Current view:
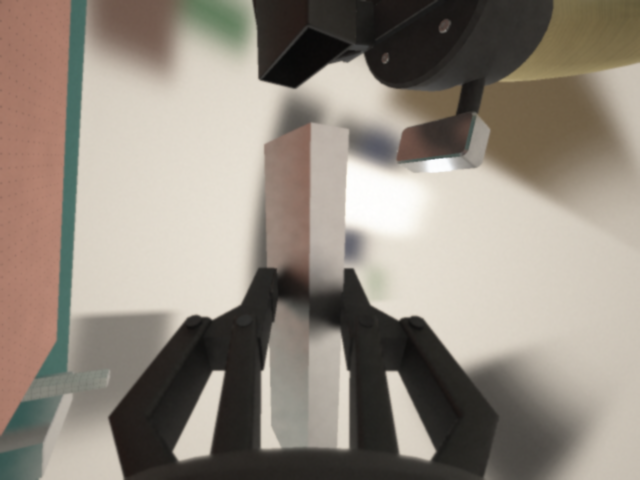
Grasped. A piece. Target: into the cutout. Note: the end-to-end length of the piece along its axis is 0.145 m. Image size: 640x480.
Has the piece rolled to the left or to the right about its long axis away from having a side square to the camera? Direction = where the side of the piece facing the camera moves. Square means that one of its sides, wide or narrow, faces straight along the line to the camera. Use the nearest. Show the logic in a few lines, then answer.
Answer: Across its leading end, its midline runs from (283, 135) to (316, 139)
Square to the camera, that would run from (281, 137) to (319, 137)
So it's rolled about 29° to the right
=> right
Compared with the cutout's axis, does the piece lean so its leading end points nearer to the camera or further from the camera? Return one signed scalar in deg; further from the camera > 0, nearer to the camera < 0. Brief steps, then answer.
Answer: If it were straight, the piece would be seen about 78° from end-on
It's seen about 78° from end-on
Its tail end leans 78 - 78 = 0°
=> 0
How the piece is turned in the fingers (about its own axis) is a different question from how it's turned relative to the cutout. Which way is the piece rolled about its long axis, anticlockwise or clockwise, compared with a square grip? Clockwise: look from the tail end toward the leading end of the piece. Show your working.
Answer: Across its leading end, its midline runs from (283, 135) to (316, 139)
Square in the fingers, that would run from (281, 137) to (319, 137)
So it's rolled about 30° clockwise
=> clockwise
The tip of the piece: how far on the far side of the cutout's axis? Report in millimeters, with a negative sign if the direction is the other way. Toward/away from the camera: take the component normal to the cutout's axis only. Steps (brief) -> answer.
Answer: Leading end at (300, 137), cutout at (300, 64)
Gap along the axis ≈ 28.9 mm
Pushed straight in, it lands at (300, 50)
Its miss has a component of 14.0 px nearer to the camera
Scale that way ≈ 1.43 px/mm
Offset = 14.0 / 1.43 = 9.8 mm
=> -9.8
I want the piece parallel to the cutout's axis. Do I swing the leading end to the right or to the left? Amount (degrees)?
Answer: 0°
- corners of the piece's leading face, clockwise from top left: (263, 144), (310, 122), (348, 129), (293, 147)
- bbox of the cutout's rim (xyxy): [260, 27, 352, 88]
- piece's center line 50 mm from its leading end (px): (300, 265)
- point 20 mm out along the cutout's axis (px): (300, 119)
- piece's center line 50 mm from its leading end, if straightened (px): (300, 265)
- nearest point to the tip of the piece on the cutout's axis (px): (299, 142)
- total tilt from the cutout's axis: 0°
